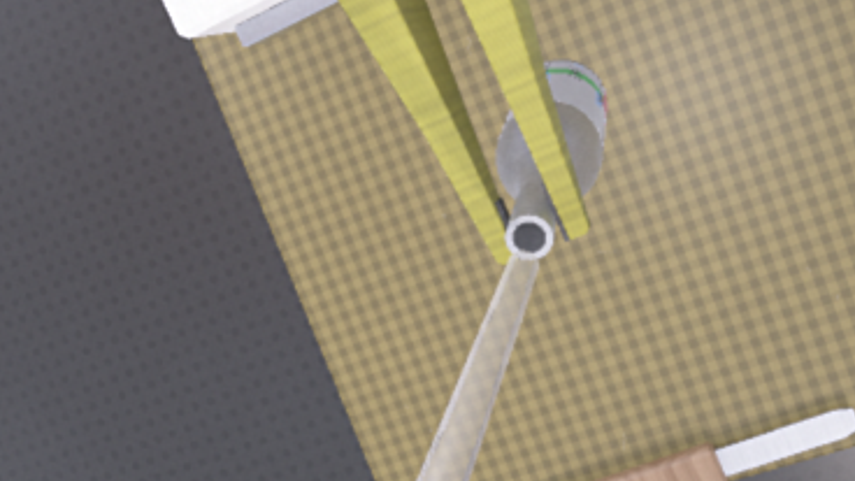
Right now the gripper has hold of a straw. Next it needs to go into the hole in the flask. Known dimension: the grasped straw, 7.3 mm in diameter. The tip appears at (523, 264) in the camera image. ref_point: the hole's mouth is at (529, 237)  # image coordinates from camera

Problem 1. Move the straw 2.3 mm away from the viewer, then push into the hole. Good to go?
No. That move goes the wrong way. Swing the straw's back end 2 degrees to the right and 4 degrees away from the viewer, pivoting on its tip. Move the straw 2.3 mm toward the viewer. Then push it straight in.
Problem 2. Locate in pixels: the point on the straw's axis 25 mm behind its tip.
(509, 301)
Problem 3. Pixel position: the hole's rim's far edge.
(525, 253)
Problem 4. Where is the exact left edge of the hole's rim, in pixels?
(512, 234)
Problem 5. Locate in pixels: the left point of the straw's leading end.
(508, 261)
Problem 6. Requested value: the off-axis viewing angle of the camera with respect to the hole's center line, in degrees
22 degrees
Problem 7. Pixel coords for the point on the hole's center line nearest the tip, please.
(524, 255)
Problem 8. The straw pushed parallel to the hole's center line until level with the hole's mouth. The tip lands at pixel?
(528, 246)
